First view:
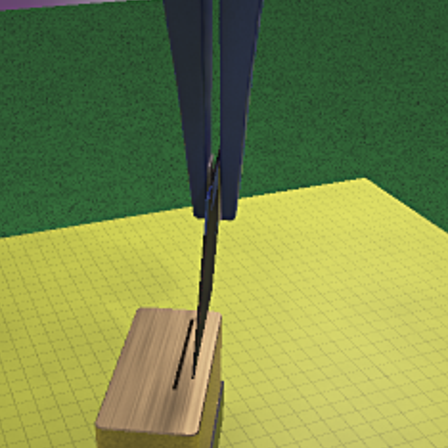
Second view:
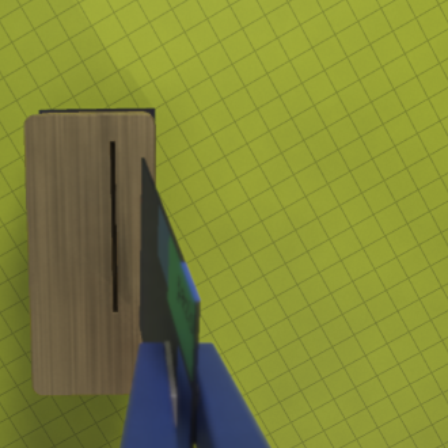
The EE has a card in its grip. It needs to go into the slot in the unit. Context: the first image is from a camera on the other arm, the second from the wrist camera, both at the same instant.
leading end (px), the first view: (202, 333)
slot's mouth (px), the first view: (183, 352)
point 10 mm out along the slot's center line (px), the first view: (183, 332)
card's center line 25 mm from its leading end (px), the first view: (206, 288)
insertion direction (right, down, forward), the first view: [0.00, 0.81, 0.59]
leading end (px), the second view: (141, 245)
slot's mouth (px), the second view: (113, 228)
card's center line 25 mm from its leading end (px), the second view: (151, 283)
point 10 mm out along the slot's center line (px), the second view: (112, 234)
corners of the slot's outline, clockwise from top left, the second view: (110, 143), (115, 143), (117, 310), (112, 310)
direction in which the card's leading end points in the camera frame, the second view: [-0.09, -0.29, 0.95]
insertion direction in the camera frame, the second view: [0.00, -0.11, 0.99]
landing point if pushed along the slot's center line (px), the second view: (141, 236)
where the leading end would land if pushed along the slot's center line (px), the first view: (202, 357)
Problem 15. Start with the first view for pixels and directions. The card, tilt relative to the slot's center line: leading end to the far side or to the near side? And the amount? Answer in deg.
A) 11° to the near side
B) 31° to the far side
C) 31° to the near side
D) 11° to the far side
D
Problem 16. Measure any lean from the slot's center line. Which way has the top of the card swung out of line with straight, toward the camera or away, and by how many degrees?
Toward the camera, 11°
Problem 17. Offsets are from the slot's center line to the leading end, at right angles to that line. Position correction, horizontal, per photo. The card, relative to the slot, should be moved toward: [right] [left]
Left
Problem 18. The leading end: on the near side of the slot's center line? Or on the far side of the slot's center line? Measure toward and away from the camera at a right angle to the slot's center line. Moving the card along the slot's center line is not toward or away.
near side
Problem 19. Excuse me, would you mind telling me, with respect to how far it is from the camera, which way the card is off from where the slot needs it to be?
Too near the camera
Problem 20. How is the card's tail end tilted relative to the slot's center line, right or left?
right
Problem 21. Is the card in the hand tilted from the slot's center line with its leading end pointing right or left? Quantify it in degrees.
3° left
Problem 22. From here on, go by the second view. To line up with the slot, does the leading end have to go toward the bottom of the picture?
no
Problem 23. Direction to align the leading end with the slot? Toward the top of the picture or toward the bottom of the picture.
up
